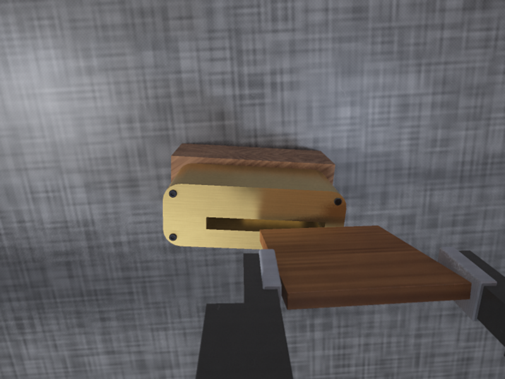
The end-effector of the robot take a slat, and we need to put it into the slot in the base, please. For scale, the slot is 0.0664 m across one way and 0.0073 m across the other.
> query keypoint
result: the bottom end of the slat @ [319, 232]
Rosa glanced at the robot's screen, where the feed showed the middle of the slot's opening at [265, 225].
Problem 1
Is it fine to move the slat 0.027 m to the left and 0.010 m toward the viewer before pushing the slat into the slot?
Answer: Not yet. Swing the slat's tail end 6° to the left and 5° away from the viewer, pivoting on its leading end. Roll it 3° clockwise, as seen from its tail end. Then make that move, and slide it straight in.
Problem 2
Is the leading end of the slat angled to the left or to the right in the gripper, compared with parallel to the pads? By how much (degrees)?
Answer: 4° left
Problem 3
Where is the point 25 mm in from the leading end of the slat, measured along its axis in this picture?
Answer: [334, 248]
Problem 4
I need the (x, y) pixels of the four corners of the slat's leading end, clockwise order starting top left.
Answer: [259, 229], [377, 225], [377, 236], [259, 240]
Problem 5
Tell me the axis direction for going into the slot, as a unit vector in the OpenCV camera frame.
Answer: [-0.03, -0.29, 0.96]
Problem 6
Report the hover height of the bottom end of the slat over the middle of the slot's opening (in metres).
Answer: 0.008
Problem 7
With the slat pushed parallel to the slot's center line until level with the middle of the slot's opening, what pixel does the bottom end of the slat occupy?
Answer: [316, 226]
